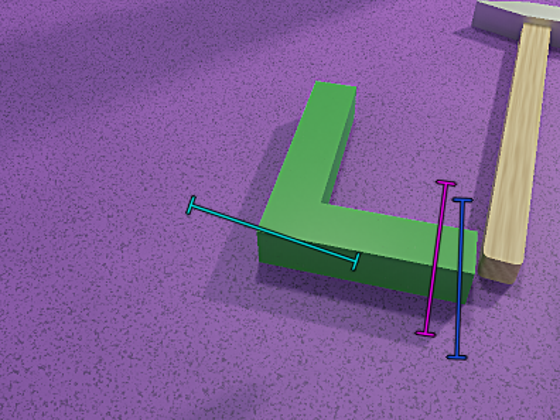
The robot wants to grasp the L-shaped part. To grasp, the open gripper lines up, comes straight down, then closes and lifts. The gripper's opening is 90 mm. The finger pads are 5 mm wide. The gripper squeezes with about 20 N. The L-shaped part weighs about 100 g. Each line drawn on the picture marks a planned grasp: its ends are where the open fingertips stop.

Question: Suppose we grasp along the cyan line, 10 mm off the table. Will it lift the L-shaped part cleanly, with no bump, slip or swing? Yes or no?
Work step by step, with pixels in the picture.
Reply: Open fingertips: (190, 205) and (355, 261)
Way in: a finger hits the L-shaped part at (356, 247).
Answer: No
